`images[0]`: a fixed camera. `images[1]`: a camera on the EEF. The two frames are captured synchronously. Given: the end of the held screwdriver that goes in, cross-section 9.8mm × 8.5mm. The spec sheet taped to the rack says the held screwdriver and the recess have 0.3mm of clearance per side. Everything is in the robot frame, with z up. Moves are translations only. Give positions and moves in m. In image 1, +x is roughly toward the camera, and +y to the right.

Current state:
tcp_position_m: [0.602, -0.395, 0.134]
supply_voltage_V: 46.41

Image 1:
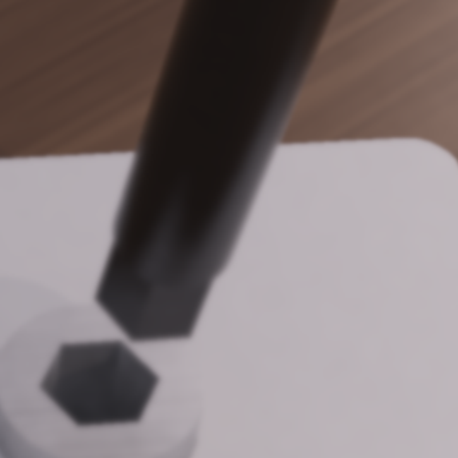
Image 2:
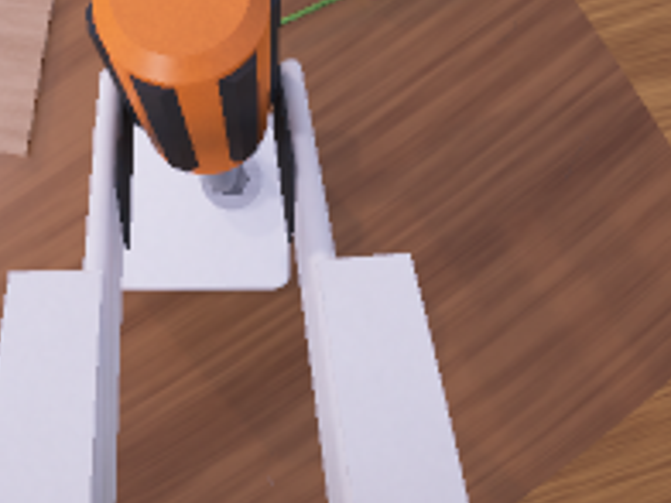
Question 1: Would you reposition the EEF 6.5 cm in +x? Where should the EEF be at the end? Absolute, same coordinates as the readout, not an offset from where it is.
[0.667, -0.395, 0.134]
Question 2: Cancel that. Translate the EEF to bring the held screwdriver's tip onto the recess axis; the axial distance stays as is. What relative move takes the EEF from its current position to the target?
[0.000, -0.003, 0.000]
